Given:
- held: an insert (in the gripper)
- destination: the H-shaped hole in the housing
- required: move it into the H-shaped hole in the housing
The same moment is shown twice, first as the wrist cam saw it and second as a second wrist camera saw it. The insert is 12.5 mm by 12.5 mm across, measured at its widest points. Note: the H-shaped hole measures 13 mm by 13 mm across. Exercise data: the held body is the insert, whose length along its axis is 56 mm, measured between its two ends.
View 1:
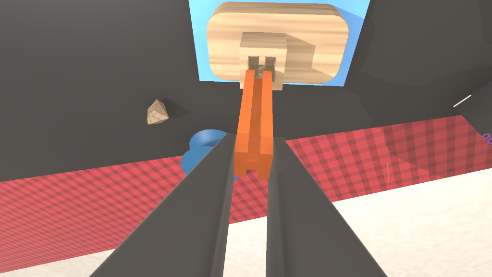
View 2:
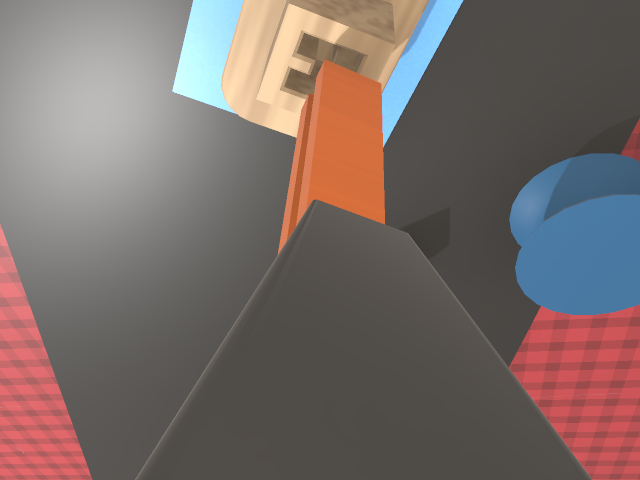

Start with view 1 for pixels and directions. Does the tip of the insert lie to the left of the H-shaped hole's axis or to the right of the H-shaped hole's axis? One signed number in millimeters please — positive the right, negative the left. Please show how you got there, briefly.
Leading end at (257, 82), H-shaped hole at (261, 70)
Gap along the axis ≈ 3.5 mm
Pushed straight in, it lands at (258, 78)
Its miss has a component of 3.4 px to the left
Scale that way ≈ 1.96 px/mm
Offset = 3.4 / 1.96 = 1.7 mm
Final answer: -1.7

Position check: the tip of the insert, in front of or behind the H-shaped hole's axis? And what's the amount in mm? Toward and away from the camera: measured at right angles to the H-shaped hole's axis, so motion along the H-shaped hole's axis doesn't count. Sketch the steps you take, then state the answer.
View 1: leading end at (257, 82), H-shaped hole at (261, 70)
View 2: leading end at (340, 96), H-shaped hole at (322, 73)
Let g be the gap along the axis, d the offset away from view 1's camera, and s the offset to the right in view 1
s ≈ -1.7 mm
In view 1 it looks 5.9 mm out along the axis: 0.45 g + 0.89 d + 0.01 s = 5.9
In view 2 it looks 4.2 mm across the axis (right is positive): 0.97 d + 0.25 s = 4.2
Solving: g = 3.7 mm, d = 4.8 mm
Final answer: Behind, 4.8 mm

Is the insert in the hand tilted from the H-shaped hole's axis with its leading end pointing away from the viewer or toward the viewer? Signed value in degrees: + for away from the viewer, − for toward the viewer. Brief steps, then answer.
If it were straight, the insert would be seen about 30° from end-on
It's seen about 30° from end-on
Its rear end leans 30 - 30 = 0°
Final answer: 0
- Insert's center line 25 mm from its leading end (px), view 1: (256, 111)
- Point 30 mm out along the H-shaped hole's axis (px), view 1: (260, 104)
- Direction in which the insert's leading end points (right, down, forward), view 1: [0.07, -0.67, 0.74]
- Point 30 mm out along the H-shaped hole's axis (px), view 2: (312, 156)
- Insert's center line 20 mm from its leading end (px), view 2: (336, 152)
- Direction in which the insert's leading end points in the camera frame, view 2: [0.07, -0.67, 0.74]
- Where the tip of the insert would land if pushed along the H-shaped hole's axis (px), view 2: (341, 88)
